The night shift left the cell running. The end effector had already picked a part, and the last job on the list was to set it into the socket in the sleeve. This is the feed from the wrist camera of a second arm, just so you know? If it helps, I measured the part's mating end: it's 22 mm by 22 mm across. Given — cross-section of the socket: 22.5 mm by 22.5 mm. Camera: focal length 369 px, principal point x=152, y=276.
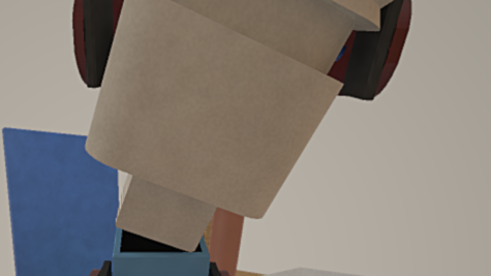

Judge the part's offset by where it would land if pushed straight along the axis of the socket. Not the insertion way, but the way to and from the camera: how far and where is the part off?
1.9 mm too close to the camera

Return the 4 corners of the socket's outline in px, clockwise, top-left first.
x=123, y=219, x=192, y=219, x=202, y=252, x=119, y=252

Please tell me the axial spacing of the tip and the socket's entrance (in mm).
4.9

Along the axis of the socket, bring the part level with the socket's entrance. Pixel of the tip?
x=154, y=237

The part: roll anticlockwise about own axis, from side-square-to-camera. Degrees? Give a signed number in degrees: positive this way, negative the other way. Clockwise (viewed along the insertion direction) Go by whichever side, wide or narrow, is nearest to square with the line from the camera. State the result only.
+10

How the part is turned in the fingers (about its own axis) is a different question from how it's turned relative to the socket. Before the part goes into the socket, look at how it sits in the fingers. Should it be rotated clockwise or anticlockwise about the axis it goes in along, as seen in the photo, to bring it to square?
It should be rotated clockwise.

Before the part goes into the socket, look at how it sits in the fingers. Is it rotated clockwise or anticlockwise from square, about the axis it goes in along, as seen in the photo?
It's rotated anticlockwise from square.

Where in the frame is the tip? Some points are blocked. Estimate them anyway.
x=154, y=222

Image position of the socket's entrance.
x=159, y=234

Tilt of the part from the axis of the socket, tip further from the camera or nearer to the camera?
further

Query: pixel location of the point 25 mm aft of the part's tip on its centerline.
x=190, y=137

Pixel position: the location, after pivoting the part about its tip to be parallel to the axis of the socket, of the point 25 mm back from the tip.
x=155, y=129

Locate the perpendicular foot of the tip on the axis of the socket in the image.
x=159, y=219

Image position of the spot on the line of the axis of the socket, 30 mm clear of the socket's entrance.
x=161, y=127

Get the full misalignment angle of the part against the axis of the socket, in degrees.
21
